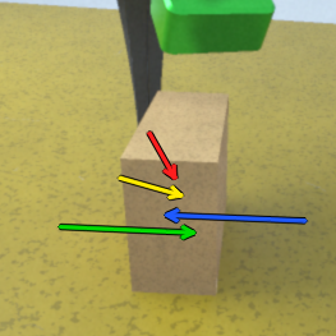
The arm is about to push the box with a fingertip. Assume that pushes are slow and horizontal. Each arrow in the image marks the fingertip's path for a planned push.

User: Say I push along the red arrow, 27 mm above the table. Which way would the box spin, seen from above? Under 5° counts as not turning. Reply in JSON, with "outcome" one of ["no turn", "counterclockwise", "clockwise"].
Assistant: {"outcome": "no turn"}
